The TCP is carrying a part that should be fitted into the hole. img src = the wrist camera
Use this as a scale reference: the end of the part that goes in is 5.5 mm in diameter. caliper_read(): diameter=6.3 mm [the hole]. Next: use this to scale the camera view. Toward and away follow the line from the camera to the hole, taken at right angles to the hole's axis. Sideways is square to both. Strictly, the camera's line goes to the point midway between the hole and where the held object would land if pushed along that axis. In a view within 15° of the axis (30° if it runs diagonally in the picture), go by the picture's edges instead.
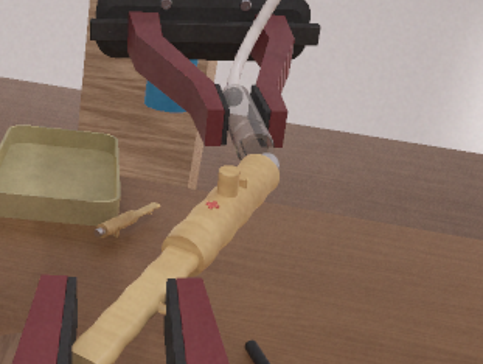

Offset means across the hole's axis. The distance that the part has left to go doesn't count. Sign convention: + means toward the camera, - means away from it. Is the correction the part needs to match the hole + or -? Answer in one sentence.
The correction is -.

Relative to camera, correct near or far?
Far

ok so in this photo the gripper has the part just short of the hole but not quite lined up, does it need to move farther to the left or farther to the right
farther to the left

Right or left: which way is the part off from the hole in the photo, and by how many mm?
Right, 1.7 mm

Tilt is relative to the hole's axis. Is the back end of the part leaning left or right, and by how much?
Left, 31.0°

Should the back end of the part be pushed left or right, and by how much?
Right, 31.0°

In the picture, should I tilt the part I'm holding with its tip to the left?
Yes
